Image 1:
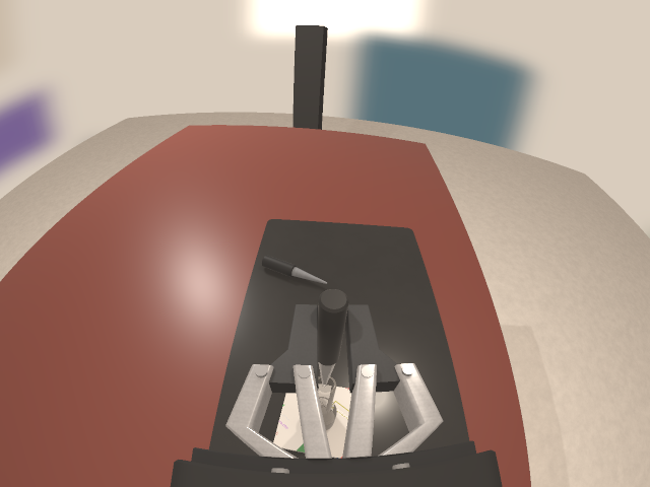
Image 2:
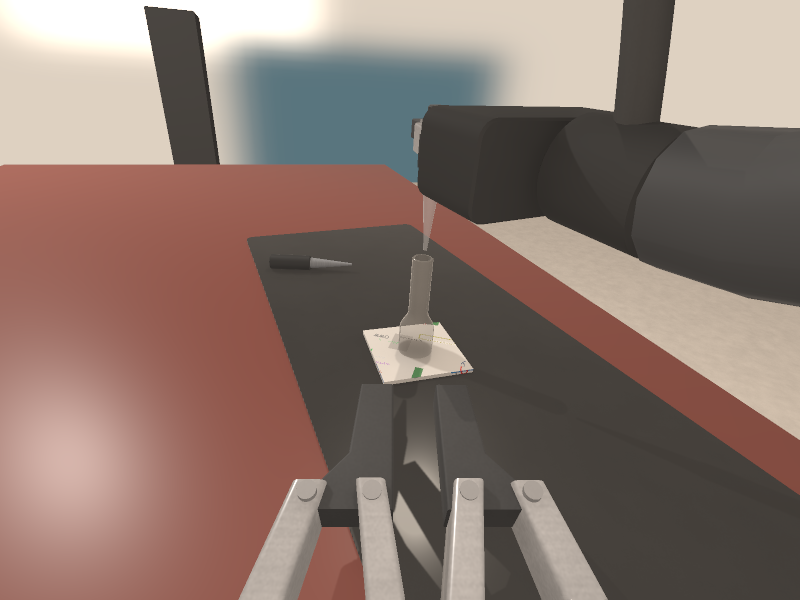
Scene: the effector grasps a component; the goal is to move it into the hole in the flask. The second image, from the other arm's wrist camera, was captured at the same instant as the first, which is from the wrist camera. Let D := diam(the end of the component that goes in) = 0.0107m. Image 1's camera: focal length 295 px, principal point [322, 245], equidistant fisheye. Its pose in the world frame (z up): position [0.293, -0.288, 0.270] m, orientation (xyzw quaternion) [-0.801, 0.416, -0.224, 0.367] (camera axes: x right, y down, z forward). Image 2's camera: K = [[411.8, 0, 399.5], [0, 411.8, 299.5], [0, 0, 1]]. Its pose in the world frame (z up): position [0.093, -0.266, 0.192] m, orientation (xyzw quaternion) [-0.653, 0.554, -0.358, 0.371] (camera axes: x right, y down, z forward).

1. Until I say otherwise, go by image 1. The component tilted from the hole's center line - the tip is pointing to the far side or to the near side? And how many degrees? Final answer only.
far side, 2.1°
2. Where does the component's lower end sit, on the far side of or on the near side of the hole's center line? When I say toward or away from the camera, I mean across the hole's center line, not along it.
near side
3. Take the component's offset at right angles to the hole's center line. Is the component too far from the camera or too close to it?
Too close to the camera, by 4.4 mm.
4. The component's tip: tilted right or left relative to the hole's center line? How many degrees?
right, 0.8°
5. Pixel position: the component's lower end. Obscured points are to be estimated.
[324, 385]
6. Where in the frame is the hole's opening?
[325, 384]
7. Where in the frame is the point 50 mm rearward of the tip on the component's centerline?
[328, 349]
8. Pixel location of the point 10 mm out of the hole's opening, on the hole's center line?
[326, 378]
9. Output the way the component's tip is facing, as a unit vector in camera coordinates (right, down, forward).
[-0.04, 0.75, 0.66]
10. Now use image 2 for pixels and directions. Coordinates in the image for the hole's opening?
[422, 257]
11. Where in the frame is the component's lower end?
[425, 250]
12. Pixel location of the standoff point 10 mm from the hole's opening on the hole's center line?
[424, 244]
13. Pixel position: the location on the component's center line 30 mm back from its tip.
[429, 208]
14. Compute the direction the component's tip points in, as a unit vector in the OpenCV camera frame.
[-0.05, 0.86, 0.50]
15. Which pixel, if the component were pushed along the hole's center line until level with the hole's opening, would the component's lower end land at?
[424, 260]
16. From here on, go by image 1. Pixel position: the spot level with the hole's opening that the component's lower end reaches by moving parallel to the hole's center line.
[323, 390]
